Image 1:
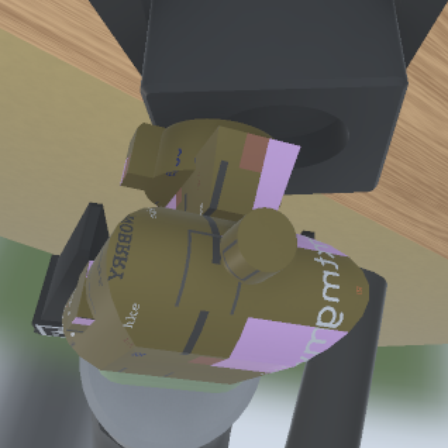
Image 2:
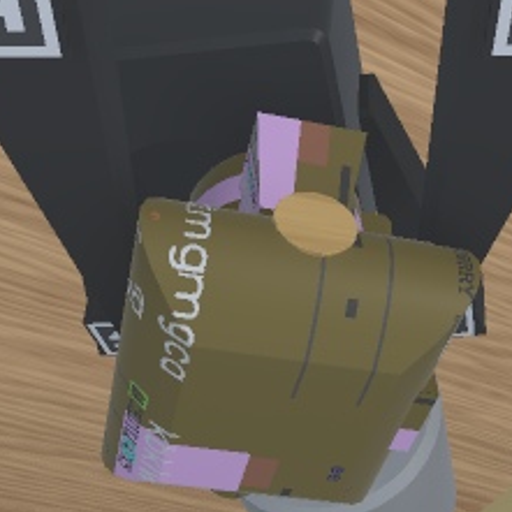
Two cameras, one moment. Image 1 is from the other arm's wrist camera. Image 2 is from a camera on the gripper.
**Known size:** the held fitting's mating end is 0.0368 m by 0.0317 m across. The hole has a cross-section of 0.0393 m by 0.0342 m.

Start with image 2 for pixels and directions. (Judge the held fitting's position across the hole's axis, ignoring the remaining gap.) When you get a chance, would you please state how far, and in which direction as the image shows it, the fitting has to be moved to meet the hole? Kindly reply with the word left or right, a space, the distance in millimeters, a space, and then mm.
left 14.0 mm
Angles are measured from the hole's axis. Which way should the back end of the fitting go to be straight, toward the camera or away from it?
Away from the camera, by 2°.
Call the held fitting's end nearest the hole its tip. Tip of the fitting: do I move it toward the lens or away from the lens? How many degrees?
Toward the lens, 2°
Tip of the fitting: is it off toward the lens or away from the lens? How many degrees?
Away from the lens, 2°
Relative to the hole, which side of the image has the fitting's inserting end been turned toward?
Left
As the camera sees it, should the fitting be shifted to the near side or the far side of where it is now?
the far side
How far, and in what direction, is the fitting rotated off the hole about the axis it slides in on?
24 degrees clockwise
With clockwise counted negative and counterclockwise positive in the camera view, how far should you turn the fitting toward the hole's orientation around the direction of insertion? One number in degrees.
+24°
